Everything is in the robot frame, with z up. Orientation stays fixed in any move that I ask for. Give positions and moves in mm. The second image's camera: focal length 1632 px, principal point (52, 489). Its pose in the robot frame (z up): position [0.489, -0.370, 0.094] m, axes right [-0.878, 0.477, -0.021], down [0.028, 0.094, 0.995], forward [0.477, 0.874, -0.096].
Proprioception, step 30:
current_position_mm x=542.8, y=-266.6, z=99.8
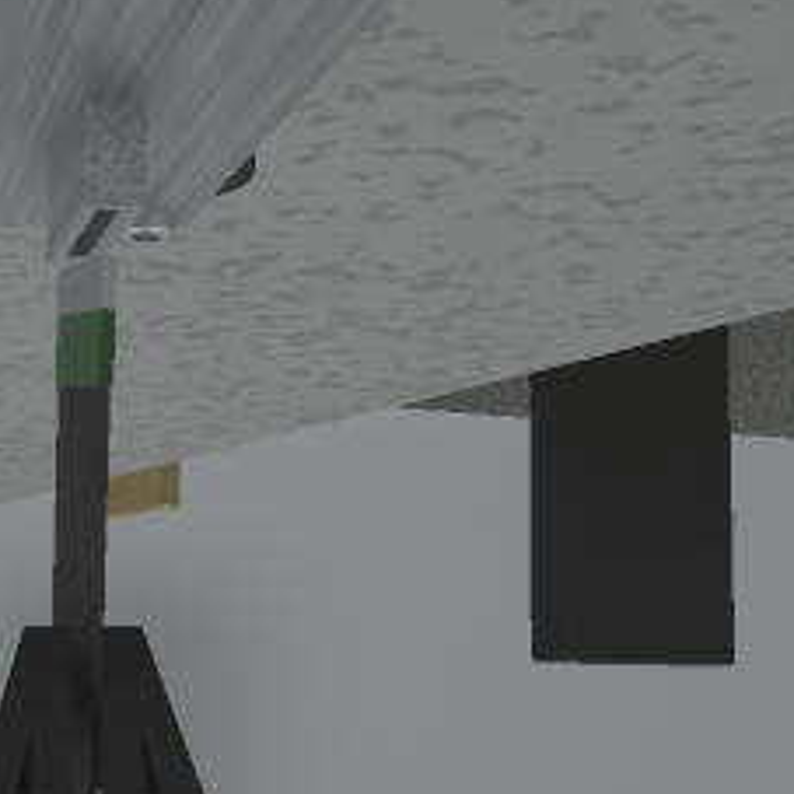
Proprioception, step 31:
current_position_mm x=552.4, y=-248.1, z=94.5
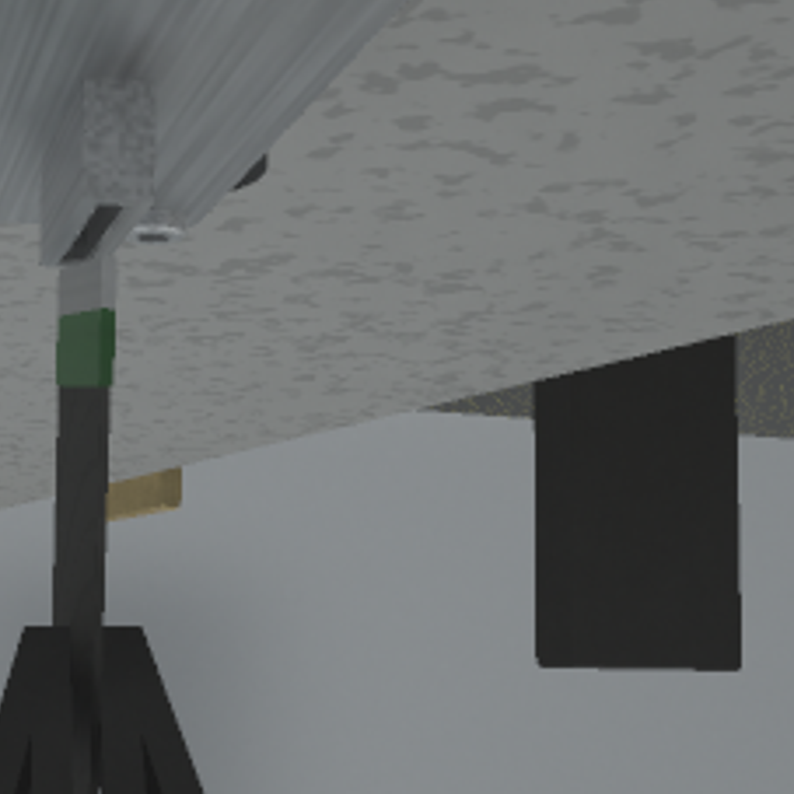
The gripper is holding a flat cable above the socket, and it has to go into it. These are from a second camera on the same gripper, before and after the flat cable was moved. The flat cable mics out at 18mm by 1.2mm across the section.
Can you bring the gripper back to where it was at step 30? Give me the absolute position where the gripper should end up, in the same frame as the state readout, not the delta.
x=542.8, y=-266.6, z=99.8

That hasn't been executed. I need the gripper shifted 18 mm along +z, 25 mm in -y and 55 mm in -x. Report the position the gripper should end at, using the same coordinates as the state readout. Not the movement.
x=497.4, y=-273.1, z=112.5

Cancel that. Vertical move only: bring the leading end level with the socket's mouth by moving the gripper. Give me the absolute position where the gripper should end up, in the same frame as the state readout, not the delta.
x=552.4, y=-248.1, z=92.7
